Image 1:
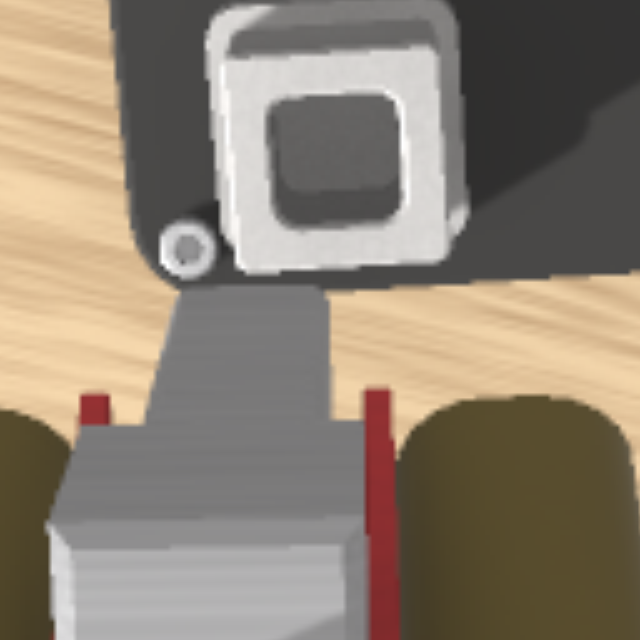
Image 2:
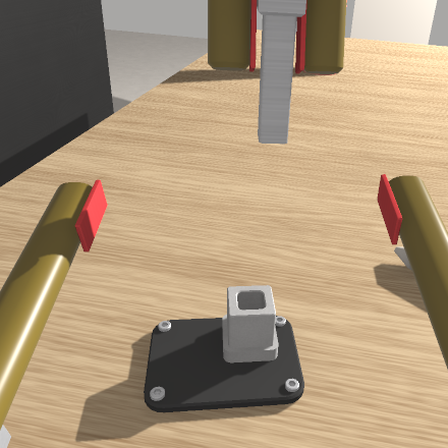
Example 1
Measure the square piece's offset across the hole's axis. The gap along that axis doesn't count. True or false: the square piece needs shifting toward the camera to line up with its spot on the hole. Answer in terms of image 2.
True

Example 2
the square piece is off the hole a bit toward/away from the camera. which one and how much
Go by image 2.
away, 1.2 mm

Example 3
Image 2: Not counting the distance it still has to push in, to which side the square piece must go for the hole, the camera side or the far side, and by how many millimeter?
To the camera side, 1.2 mm.

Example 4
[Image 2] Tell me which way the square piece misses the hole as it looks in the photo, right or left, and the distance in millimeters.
Right, 5.0 millimeters

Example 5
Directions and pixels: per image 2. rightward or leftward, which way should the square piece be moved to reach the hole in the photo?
leftward

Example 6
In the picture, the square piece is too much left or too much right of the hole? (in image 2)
Too much right
